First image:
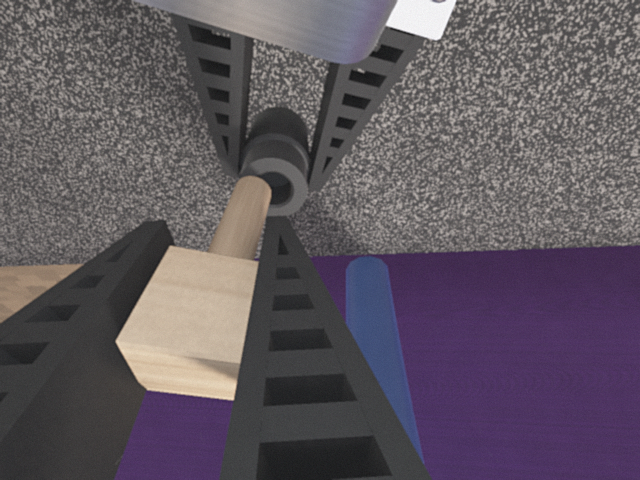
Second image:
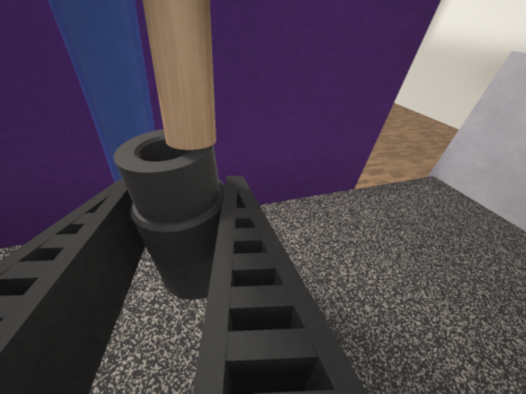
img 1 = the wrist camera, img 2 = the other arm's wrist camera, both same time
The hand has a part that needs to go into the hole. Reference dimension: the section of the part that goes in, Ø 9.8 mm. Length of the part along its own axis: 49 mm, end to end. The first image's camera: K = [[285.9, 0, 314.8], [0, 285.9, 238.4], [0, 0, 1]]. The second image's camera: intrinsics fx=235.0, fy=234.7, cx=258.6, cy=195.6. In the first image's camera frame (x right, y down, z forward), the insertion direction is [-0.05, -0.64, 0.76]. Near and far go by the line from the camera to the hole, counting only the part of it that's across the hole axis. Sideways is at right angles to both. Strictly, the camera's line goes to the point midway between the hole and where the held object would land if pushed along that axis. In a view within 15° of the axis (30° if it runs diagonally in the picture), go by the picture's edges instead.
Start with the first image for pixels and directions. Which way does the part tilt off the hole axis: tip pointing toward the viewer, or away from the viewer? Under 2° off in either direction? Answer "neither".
Toward
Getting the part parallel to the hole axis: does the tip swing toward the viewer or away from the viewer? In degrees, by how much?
Away, 5°
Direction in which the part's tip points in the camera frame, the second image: [-0.06, 0.83, 0.55]
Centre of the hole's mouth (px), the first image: [272, 190]
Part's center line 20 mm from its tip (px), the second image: [178, 17]
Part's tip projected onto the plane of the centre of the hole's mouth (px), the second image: [192, 143]
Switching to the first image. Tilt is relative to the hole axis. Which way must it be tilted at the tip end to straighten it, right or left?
left
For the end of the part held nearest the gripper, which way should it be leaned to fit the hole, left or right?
right
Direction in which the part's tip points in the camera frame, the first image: [0.04, -0.70, 0.72]
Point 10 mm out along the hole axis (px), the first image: [270, 210]
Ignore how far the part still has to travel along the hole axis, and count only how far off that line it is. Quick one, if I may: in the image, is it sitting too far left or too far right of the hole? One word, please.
left
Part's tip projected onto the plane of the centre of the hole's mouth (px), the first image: [253, 190]
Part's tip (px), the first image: [253, 191]
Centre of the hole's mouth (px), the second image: [165, 146]
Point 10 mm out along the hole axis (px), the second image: [150, 94]
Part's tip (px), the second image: [191, 140]
